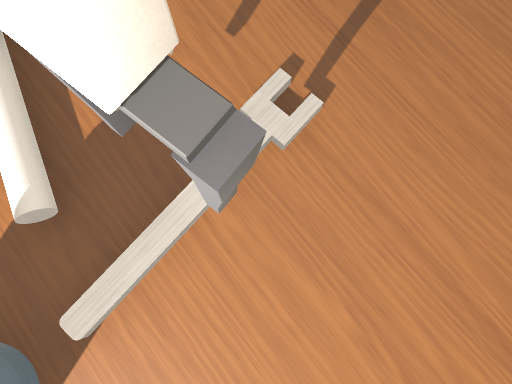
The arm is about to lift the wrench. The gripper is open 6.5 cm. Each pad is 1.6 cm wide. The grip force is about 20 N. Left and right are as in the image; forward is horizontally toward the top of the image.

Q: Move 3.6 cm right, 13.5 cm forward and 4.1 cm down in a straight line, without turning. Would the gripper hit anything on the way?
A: No
